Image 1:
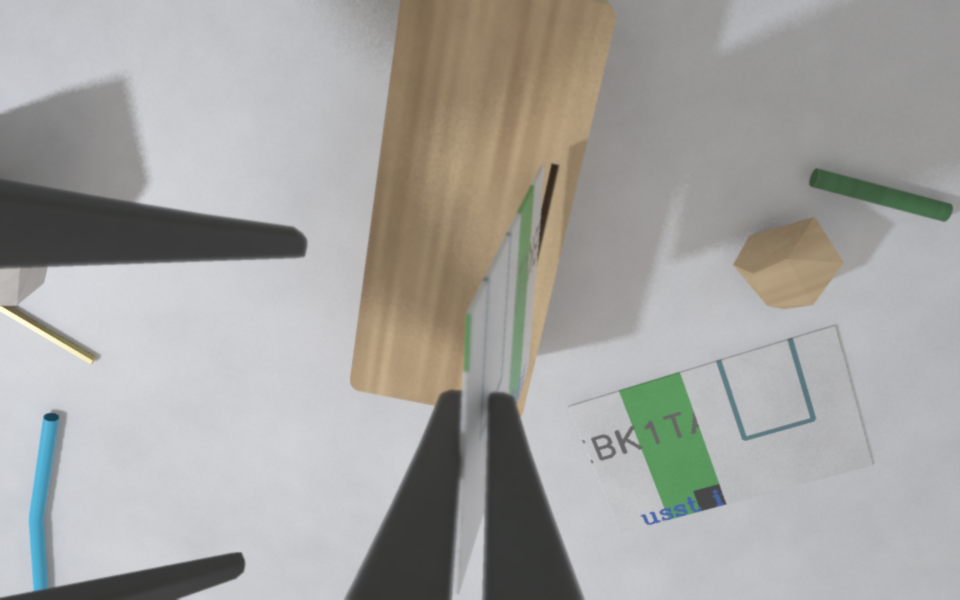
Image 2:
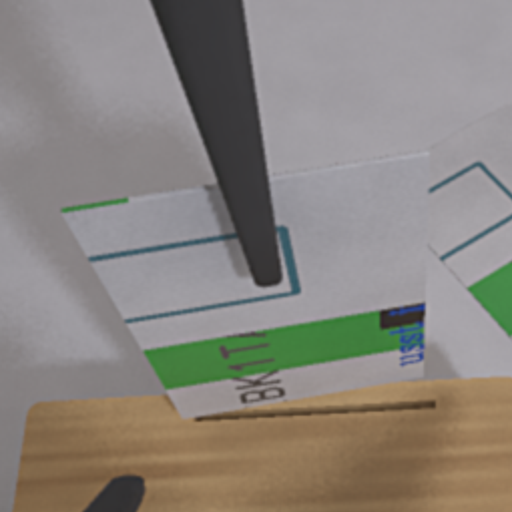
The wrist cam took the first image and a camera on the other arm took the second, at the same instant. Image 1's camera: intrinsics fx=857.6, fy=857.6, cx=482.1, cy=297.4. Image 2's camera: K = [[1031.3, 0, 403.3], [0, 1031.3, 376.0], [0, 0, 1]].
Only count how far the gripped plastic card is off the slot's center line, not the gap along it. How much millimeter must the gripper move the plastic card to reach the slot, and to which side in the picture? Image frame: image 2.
1.7 mm to the right

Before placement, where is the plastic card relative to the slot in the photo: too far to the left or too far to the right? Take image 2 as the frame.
It's too far to the left.

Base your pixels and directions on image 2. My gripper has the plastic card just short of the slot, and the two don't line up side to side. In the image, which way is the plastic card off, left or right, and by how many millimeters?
Left, 1.7 mm

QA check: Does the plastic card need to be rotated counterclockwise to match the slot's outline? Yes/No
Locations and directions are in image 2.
No

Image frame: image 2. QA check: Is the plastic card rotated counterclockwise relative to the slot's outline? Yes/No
Yes

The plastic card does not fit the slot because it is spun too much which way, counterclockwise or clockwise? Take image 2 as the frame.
counterclockwise

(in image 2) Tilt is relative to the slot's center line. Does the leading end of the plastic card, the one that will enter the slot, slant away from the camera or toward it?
away

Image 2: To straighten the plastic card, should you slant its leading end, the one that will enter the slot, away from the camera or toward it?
toward

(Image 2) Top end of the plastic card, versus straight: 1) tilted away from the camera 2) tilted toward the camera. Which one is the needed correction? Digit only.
1
